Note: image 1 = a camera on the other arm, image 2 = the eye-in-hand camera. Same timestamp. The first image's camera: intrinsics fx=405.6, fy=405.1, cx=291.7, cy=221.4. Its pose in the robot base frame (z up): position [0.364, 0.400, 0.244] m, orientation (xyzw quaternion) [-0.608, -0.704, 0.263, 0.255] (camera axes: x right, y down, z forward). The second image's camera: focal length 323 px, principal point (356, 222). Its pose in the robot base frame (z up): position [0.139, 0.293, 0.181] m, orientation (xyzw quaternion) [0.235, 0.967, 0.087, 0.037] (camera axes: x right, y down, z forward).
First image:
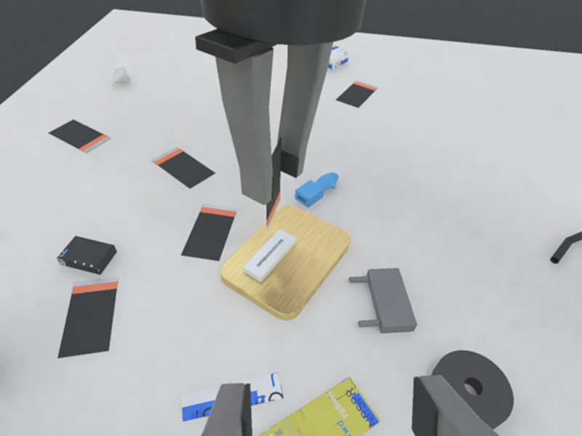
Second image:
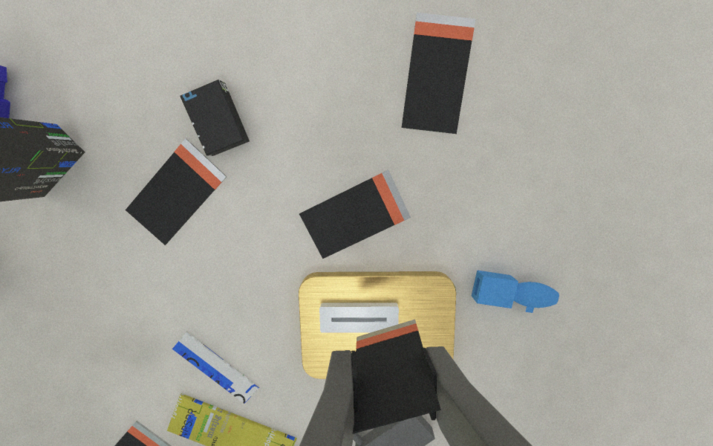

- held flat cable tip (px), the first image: (273, 214)
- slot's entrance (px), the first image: (270, 252)
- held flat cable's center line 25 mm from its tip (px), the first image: (273, 188)
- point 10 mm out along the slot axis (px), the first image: (270, 243)
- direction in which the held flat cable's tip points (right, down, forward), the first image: [-0.04, 0.67, 0.74]
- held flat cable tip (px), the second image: (385, 329)
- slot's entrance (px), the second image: (359, 319)
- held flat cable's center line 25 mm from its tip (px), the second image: (389, 360)
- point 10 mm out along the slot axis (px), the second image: (358, 328)
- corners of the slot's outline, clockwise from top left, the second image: (331, 317), (386, 317), (386, 321), (331, 321)
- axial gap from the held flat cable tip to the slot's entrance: 24 mm
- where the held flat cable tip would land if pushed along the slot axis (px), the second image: (383, 307)
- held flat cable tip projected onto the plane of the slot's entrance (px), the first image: (273, 236)

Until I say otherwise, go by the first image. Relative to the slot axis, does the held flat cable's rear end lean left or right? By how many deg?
0°

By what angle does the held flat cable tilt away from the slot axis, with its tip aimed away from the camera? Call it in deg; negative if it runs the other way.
1

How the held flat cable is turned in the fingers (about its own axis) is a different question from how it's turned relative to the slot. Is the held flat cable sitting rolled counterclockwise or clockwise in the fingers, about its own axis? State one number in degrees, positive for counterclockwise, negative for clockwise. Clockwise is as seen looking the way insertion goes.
19

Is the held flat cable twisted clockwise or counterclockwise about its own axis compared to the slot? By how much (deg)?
19° counterclockwise

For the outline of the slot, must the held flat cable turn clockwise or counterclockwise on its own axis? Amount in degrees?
19° clockwise

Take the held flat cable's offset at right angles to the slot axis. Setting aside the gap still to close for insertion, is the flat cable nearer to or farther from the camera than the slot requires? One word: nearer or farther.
farther

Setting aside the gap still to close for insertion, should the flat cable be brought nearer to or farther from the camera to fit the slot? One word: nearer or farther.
nearer

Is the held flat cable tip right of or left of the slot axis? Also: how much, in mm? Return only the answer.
2 mm right

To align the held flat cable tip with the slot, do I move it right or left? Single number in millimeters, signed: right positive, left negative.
-2
